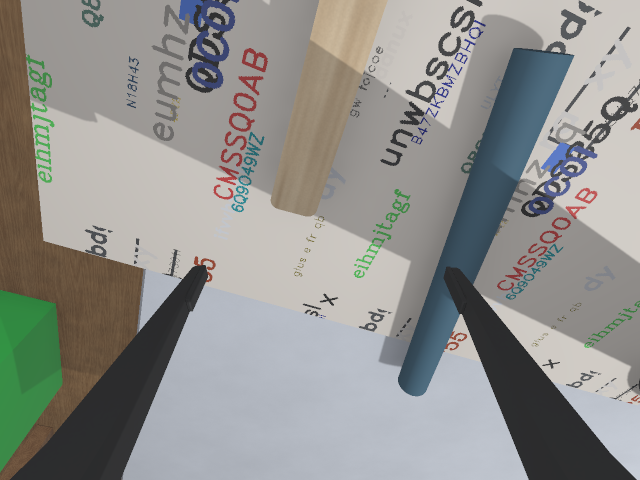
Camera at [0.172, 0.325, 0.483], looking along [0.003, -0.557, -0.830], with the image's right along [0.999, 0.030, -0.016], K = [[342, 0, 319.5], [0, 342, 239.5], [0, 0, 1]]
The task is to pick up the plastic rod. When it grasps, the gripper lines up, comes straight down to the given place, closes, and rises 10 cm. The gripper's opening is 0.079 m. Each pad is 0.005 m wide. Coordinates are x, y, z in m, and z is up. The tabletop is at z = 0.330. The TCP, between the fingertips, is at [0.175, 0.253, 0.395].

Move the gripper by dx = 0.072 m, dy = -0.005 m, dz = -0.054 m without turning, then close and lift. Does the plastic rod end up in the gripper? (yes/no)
yes

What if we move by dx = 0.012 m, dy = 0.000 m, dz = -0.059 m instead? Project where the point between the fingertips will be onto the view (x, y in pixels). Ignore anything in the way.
[351, 193]

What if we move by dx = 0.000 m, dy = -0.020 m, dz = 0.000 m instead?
[323, 312]

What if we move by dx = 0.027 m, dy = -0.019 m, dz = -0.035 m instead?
[384, 256]

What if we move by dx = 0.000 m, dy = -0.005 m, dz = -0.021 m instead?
[324, 247]
